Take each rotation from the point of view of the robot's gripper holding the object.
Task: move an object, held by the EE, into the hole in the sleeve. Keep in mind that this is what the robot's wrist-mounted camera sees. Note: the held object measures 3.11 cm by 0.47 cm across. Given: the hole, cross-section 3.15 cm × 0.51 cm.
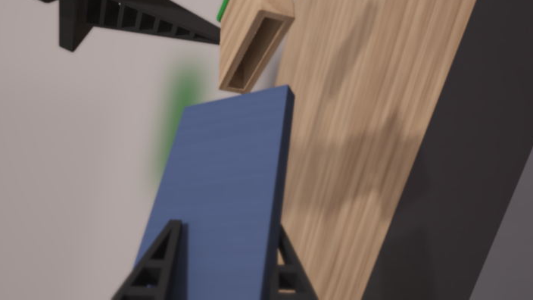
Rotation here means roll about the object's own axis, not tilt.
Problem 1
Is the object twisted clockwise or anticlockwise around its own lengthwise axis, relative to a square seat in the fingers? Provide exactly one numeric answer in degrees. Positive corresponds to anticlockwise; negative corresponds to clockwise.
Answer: 28
